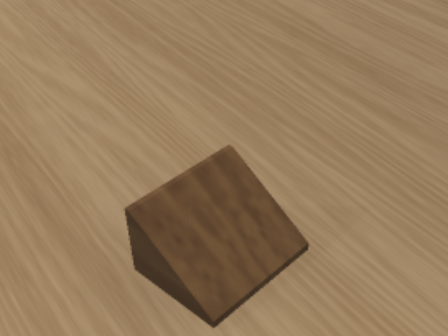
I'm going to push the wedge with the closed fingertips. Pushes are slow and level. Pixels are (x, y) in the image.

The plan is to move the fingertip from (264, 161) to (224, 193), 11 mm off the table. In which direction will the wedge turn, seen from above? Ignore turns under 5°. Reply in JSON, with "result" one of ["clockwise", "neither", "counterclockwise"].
{"result": "counterclockwise"}
